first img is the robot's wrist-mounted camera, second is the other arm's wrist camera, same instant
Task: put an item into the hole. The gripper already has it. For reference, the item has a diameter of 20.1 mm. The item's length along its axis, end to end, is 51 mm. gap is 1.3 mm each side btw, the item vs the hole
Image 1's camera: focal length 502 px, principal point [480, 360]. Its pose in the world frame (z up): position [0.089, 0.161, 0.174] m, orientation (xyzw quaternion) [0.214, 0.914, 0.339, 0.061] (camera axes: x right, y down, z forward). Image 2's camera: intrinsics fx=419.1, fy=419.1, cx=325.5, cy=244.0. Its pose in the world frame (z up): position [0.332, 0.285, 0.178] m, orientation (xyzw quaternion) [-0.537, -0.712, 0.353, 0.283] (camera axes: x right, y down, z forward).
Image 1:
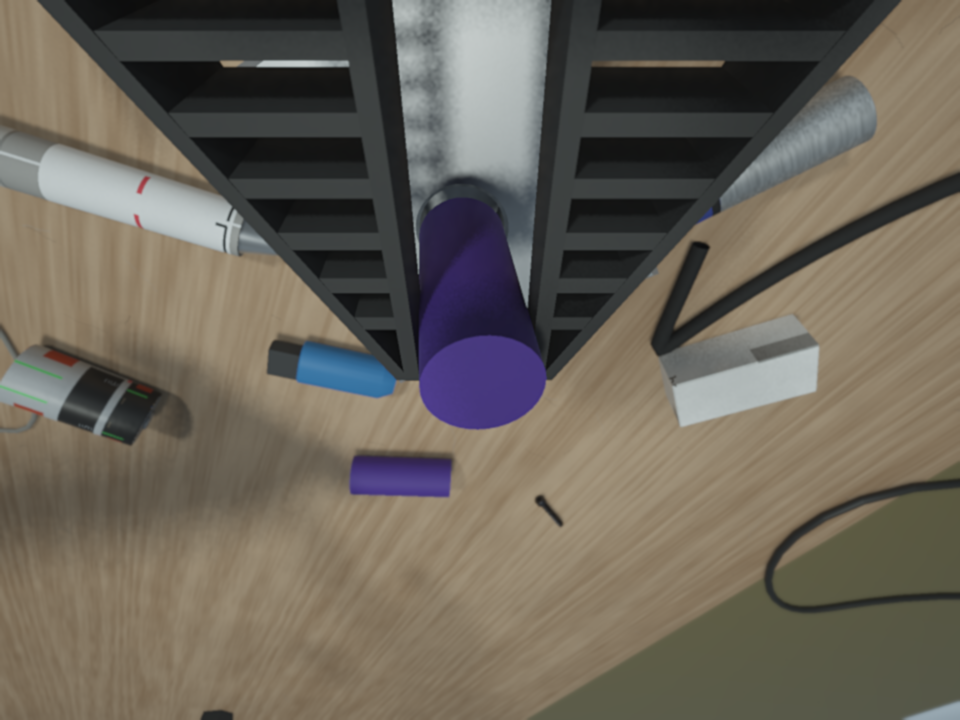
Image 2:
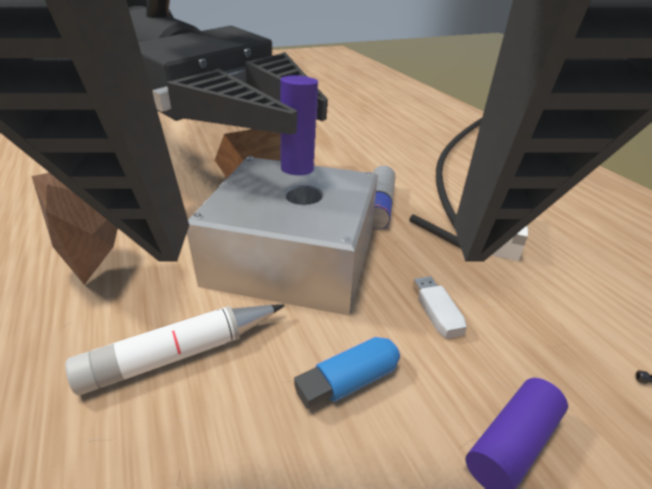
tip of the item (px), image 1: [461, 238]
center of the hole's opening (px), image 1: [462, 229]
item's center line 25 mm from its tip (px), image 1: [470, 297]
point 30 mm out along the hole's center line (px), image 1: [463, 290]
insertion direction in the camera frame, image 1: [-0.03, -0.65, 0.76]
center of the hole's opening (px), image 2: [304, 194]
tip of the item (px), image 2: [297, 168]
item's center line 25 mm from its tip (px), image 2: [298, 127]
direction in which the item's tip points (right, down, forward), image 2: [-0.06, 0.83, 0.55]
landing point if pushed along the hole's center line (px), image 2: [297, 191]
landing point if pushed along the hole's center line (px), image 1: [461, 210]
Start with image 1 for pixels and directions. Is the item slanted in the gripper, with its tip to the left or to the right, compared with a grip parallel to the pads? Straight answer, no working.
left
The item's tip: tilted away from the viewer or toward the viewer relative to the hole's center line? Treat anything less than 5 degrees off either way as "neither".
neither
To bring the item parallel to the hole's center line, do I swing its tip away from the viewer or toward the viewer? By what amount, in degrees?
toward, 0.2 degrees
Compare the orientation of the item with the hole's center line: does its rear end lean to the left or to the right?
right
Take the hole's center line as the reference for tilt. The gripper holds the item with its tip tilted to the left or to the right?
The tip is tilted to the left.
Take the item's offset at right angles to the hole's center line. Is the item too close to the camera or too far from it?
Too close
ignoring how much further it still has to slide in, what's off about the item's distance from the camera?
it's too close
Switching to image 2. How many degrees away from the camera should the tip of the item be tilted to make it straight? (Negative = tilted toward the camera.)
2.6°
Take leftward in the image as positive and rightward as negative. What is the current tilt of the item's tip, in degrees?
2.3°
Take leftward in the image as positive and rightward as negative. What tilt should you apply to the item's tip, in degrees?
-2.3°
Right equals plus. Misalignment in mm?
-3.9 mm
